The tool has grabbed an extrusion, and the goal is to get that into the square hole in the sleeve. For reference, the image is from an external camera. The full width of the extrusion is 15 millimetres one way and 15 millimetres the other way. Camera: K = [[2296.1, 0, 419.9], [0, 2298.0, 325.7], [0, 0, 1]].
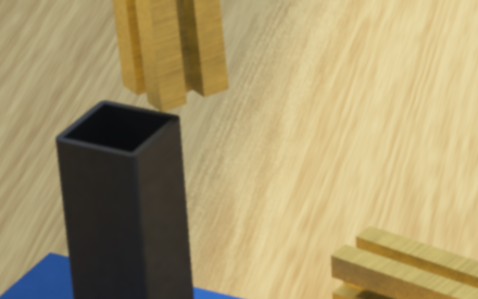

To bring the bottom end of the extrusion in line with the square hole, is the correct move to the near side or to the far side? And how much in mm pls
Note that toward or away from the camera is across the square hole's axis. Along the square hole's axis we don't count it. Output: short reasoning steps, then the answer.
Tip at (175, 87), square hole at (118, 127)
Gap along the axis ≈ 1.8 mm
Pushed straight in, it lands at (176, 95)
Its miss has a component of 27.4 px to the far side
Scale that way ≈ 2.38 px/mm
Offset = 27.4 / 2.38 = 11.5 mm
Answer: 11.5 mm to the near side
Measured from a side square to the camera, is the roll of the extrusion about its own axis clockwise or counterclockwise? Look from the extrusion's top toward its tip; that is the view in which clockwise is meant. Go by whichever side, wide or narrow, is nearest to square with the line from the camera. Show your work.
Across its tip, its midline runs from (142, 99) to (208, 75)
Square to the camera, that would run from (137, 91) to (214, 83)
So it's rolled about 28° counterclockwise
Answer: counterclockwise
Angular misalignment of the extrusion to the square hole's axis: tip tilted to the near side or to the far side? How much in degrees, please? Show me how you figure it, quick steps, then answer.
If it were straight, the extrusion would be seen about 63° from end-on
It's seen about 64° from end-on
Its top leans 64 - 63 = 1° to the far side, so its tip points to the near side
Answer: 1 degree to the near side
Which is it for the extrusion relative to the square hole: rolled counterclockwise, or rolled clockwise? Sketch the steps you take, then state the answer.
Across its tip, its midline runs from (142, 99) to (208, 75)
Matched to the square hole, that would run from (156, 104) to (194, 71)
So it's rolled about 29° clockwise
Answer: clockwise
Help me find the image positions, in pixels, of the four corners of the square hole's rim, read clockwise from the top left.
(62, 137), (104, 103), (173, 117), (132, 152)
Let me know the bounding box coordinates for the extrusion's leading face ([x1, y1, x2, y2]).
[123, 63, 228, 112]
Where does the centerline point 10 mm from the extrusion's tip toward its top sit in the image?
(170, 40)
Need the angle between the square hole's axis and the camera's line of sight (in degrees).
63
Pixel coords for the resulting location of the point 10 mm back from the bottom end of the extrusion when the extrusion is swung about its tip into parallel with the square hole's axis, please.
(172, 40)
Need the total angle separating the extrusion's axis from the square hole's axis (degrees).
2
